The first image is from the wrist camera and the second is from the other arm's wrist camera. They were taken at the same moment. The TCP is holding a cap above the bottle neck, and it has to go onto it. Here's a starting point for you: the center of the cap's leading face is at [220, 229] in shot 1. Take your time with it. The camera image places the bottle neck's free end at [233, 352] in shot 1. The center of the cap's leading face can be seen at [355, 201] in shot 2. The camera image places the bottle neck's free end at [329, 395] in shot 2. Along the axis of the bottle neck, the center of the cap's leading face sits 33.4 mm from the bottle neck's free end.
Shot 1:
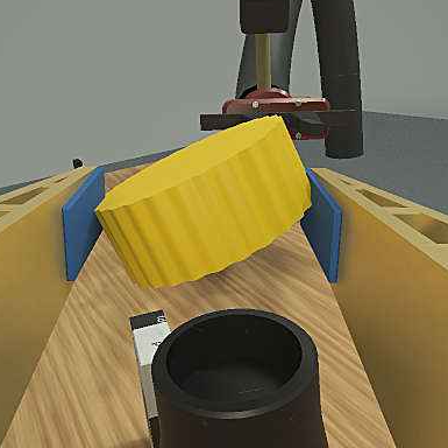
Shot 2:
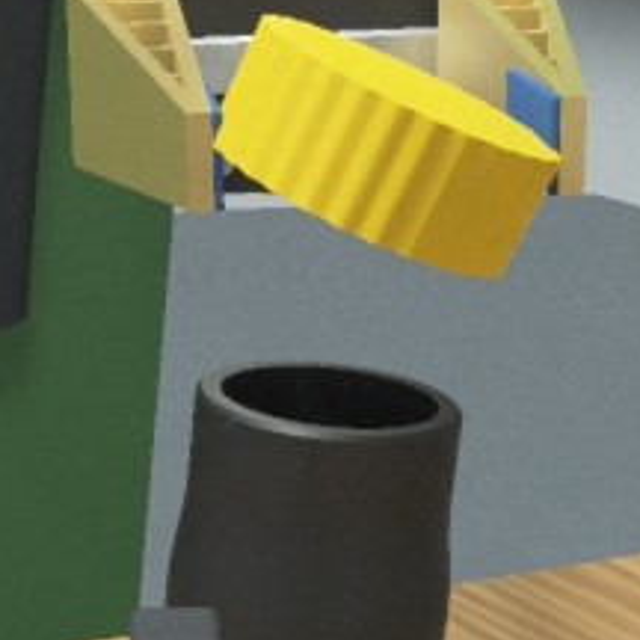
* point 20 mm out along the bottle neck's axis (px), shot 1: [225, 284]
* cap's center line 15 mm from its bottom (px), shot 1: [195, 177]
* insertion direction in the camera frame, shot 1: [0.11, 0.96, 0.26]
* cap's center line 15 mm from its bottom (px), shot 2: [398, 115]
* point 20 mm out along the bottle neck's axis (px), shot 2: [342, 277]
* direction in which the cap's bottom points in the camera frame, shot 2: [-0.40, 0.86, 0.33]
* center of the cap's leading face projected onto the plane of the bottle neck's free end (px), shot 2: [332, 403]
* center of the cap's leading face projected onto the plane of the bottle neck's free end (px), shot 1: [232, 342]
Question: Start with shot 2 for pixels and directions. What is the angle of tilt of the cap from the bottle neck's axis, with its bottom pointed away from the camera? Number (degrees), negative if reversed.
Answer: +0.4
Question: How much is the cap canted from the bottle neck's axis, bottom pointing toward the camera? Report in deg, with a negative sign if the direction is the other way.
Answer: -0.4
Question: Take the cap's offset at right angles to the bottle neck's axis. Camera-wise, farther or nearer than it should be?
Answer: Nearer
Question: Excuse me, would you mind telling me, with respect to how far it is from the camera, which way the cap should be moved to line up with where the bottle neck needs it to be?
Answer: Farther from the camera
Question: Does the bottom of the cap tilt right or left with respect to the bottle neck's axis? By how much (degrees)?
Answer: left, 19.6 deg
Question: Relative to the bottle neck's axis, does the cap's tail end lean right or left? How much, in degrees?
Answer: right, 19.6 deg
